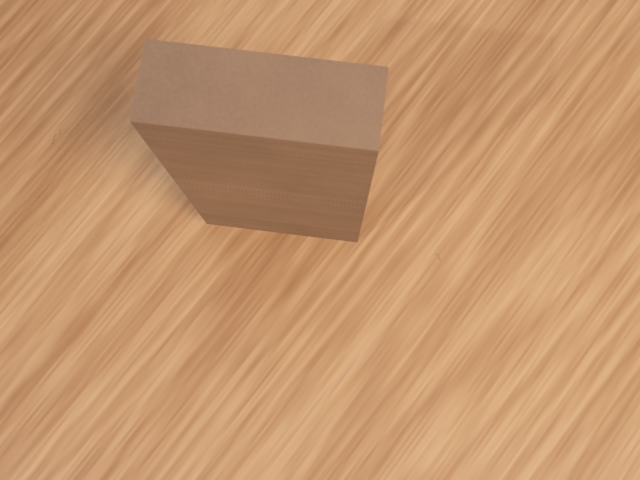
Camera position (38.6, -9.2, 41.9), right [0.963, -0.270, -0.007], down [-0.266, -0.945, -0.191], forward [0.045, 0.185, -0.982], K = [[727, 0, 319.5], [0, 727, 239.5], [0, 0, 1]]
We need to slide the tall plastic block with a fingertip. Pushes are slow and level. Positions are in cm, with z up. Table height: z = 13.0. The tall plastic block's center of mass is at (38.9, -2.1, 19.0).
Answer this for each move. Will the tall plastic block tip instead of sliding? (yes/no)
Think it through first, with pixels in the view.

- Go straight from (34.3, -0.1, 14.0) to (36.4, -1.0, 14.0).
Center of mass: (275, 164)
Path: (159, 185) to (214, 192)
The push is 1.0 cm up, and the edge of the base is 3.1 cm past the center of mass.
Tipping takes table friction over about 3.1, and most tables have less.
Answer: no
